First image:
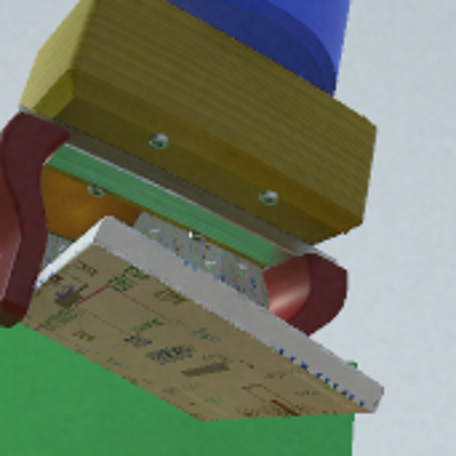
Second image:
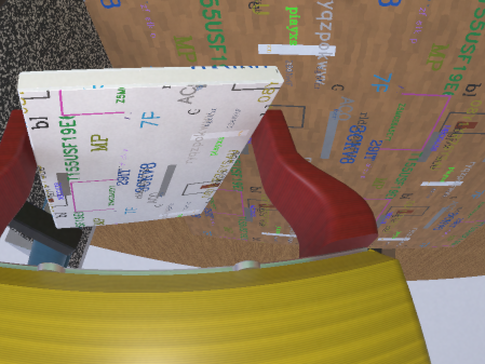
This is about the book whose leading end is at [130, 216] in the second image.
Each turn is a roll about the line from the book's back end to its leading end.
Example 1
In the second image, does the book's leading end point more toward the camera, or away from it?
away
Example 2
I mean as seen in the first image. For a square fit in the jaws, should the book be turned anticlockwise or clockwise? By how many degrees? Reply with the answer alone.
anticlockwise, 9.1°
